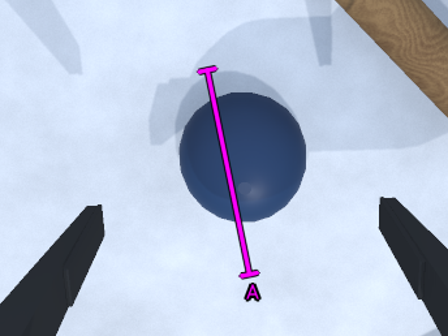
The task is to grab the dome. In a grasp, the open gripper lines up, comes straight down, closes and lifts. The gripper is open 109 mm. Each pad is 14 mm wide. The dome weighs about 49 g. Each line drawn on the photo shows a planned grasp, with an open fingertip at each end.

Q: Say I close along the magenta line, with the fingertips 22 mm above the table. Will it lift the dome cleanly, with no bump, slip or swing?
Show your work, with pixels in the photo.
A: Open fingertips: (207, 70) and (249, 274)
Way in: clear.
The fingers overlap it by 12 mm from their tips.
They meet a corner or a slope.
That's too steep for friction to hold.
Answer: No
